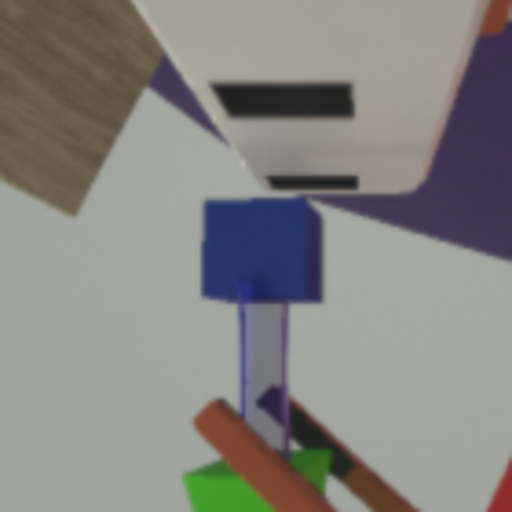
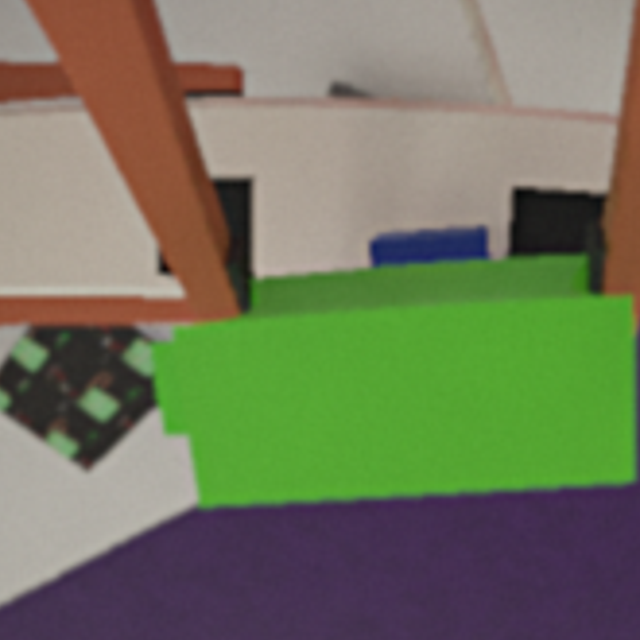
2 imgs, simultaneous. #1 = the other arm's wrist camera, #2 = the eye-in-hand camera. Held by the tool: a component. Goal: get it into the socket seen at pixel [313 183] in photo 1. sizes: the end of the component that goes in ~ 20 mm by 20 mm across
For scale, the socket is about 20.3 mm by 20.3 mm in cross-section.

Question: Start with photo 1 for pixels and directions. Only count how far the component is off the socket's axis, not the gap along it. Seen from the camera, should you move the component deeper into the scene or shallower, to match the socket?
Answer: Deeper
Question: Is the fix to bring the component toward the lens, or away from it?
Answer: Away from the lens, 23 mm.
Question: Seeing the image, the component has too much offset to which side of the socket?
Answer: The left
